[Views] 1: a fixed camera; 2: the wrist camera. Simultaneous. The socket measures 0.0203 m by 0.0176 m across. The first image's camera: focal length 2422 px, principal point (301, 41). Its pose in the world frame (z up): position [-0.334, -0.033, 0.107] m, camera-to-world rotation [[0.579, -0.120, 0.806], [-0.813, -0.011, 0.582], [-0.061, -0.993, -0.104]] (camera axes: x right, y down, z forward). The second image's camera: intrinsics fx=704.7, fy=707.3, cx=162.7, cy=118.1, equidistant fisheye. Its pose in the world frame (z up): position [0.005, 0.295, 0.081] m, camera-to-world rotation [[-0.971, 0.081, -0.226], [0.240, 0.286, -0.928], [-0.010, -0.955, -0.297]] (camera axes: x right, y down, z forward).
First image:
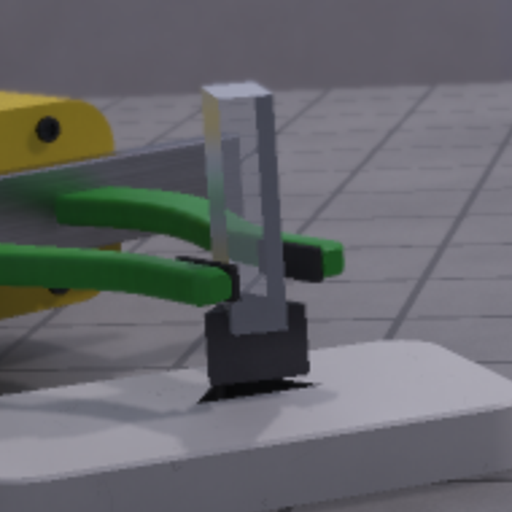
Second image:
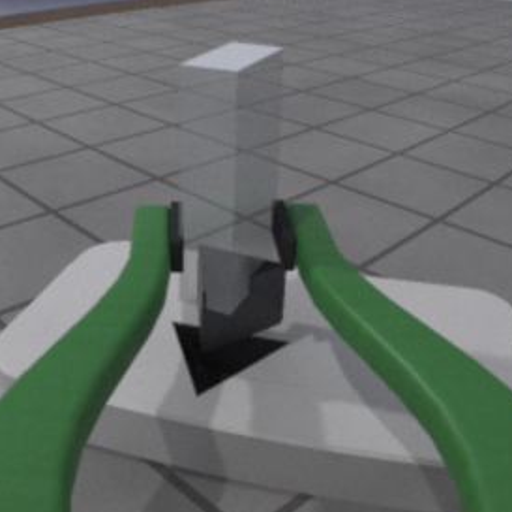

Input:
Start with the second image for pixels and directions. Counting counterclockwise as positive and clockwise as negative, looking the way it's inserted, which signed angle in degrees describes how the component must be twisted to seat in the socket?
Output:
9°
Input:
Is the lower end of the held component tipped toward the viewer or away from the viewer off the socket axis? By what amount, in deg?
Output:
0°
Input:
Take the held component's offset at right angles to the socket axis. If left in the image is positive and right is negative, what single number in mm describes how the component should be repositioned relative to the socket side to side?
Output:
+1.0 mm
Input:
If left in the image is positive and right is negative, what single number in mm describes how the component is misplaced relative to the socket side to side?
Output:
-1.0 mm
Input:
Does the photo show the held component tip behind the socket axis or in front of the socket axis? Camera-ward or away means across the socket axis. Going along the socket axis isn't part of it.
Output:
Behind
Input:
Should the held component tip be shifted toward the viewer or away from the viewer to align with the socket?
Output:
Toward
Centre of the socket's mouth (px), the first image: (247, 386)
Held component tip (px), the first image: (254, 374)
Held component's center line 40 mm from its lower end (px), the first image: (238, 129)
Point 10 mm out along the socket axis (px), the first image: (244, 326)
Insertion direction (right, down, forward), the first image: [0.06, 0.99, 0.10]
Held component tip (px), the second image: (227, 326)
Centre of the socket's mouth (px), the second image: (220, 351)
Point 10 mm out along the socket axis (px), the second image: (221, 301)
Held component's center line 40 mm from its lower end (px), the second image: (233, 97)
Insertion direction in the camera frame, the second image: [0.01, 0.95, 0.30]
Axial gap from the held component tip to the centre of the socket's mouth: 2.8 mm
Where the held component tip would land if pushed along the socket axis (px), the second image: (226, 339)
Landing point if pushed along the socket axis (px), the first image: (255, 391)
